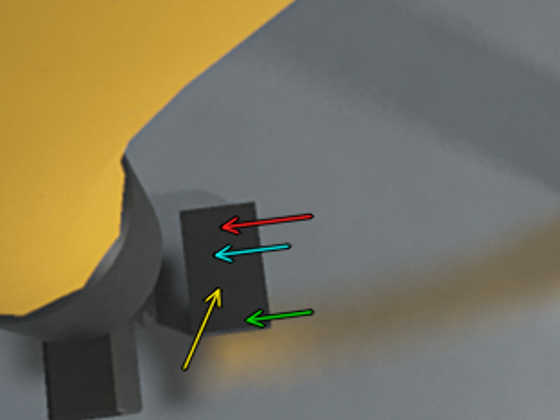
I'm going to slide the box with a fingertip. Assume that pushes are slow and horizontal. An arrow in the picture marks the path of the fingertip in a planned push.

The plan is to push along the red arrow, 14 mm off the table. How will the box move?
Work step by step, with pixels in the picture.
The push goes from [310, 216] to [223, 227].
In the picture, it goes mostly left.
The center of mass is at [225, 270].
The push's line passes above the center of mass.
Pushing left, above the center of mass, turns it counterclockwise.
Answer: It slides, and turns counterclockwise by about 30° (seen from above).
